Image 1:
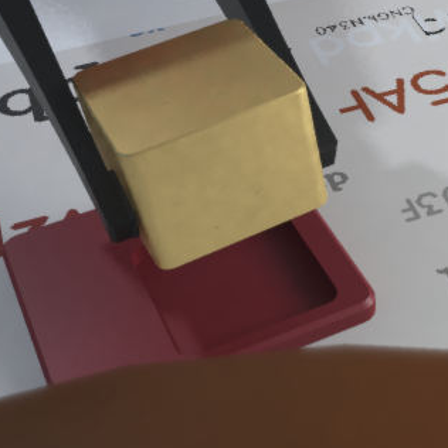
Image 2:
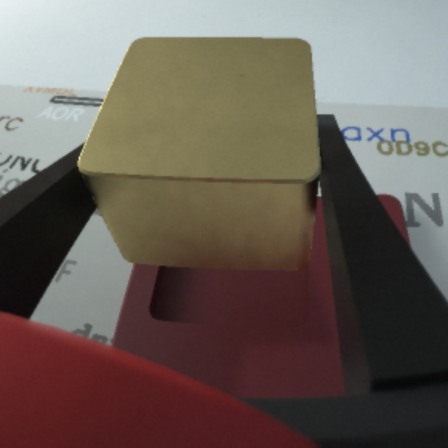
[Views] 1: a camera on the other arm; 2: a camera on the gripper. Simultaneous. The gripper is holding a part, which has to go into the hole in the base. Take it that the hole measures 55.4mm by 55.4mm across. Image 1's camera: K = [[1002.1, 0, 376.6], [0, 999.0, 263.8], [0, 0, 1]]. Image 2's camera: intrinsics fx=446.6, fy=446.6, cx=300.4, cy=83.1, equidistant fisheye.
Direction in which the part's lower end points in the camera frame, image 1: [0.12, 0.75, 0.65]
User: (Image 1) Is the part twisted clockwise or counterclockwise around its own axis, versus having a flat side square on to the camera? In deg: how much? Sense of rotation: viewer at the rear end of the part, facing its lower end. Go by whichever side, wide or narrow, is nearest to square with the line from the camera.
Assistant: 12° counterclockwise
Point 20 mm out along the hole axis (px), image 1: (223, 230)
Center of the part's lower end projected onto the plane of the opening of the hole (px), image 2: (233, 259)
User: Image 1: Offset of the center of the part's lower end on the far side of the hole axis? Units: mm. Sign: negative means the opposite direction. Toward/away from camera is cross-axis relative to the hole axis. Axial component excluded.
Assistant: -0.2
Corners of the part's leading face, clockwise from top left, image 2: (155, 131), (302, 134), (309, 269), (121, 261)
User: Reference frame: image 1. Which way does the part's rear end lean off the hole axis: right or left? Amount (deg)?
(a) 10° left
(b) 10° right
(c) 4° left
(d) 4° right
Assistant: c
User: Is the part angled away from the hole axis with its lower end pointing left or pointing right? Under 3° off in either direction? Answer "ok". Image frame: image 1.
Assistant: Right
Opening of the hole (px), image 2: (233, 259)
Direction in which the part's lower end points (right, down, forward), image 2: [-0.04, 0.78, 0.62]
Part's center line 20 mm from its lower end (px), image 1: (200, 139)
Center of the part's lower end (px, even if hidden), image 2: (220, 192)
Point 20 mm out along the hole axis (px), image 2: (226, 225)
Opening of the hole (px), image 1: (232, 273)
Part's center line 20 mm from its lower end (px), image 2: (213, 149)
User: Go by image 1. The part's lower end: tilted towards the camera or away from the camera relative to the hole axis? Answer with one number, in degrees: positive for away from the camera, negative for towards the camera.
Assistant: -5
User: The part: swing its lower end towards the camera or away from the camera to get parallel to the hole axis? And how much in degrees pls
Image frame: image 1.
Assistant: 5° away
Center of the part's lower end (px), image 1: (216, 192)
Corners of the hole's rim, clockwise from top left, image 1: (127, 250), (276, 198), (342, 297), (180, 360)
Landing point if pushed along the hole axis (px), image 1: (232, 273)
